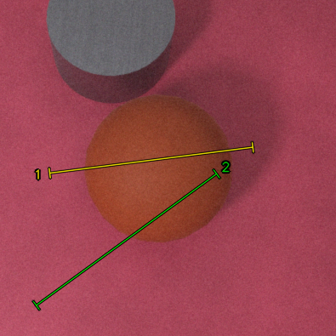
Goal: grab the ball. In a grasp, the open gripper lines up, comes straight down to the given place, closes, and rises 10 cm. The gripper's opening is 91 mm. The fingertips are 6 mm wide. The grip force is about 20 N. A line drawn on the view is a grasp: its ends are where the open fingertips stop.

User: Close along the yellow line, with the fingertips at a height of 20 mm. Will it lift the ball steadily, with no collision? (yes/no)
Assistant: yes
